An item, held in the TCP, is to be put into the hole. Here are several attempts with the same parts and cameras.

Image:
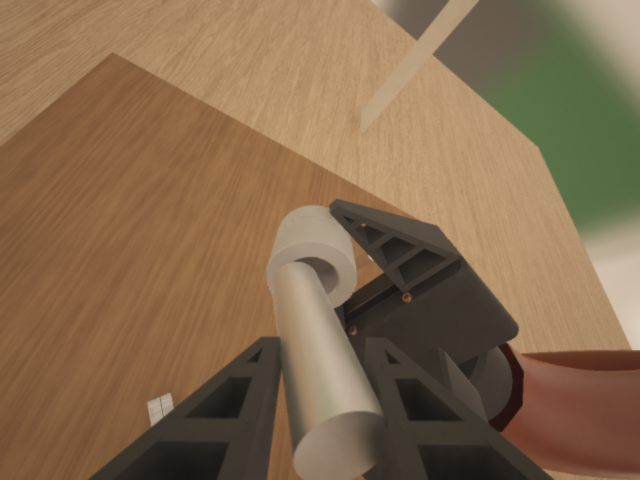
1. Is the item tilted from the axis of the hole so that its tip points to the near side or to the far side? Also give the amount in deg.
far side, 12.5°
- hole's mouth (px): x=311, y=280

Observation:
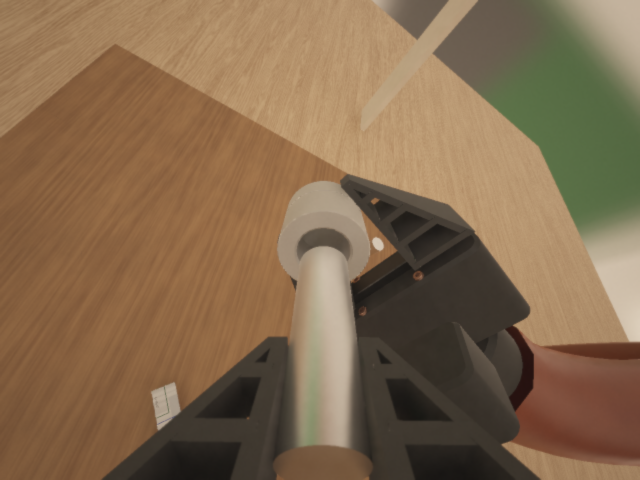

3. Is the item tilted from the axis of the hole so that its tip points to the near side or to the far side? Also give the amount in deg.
0.0°
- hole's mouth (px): x=323, y=253

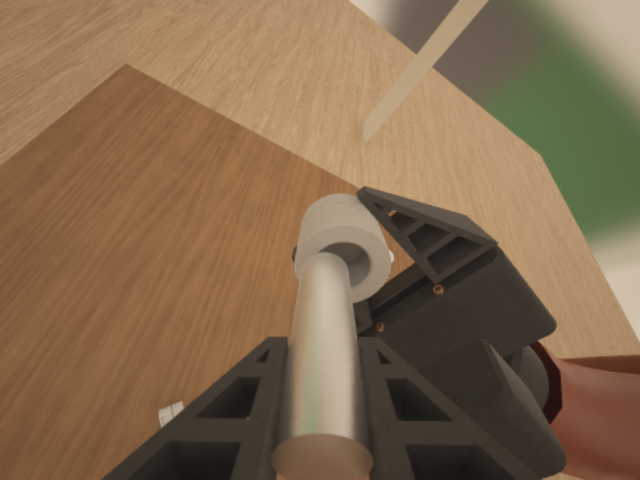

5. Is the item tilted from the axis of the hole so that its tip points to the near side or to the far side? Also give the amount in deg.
far side, 2.4°
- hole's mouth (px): x=342, y=267

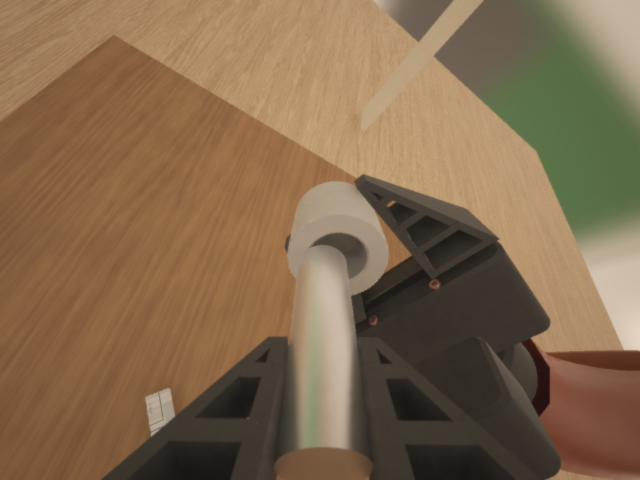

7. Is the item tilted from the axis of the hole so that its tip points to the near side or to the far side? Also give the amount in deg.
near side, 0.9°
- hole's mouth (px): x=337, y=259

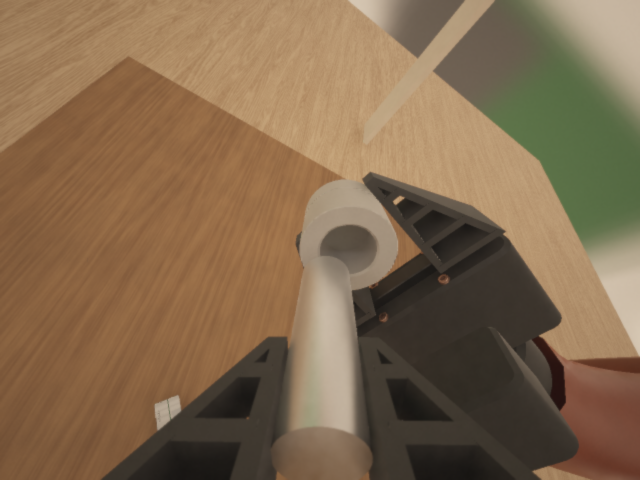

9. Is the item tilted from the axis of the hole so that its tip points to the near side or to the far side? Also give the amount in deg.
far side, 4.6°
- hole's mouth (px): x=348, y=252

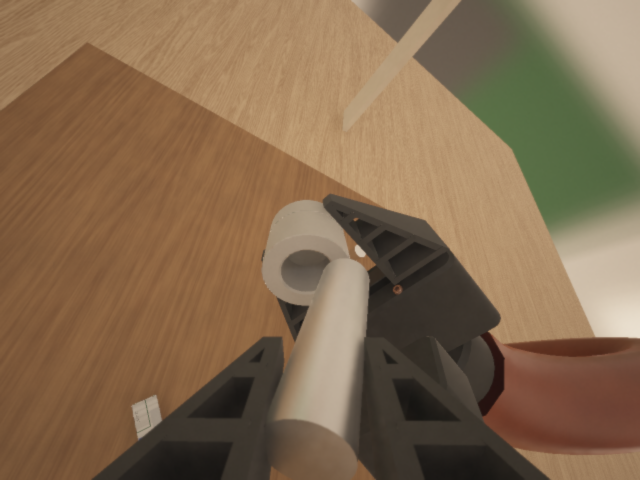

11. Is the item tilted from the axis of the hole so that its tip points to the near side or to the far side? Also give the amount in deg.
far side, 10.0°
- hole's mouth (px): x=307, y=273
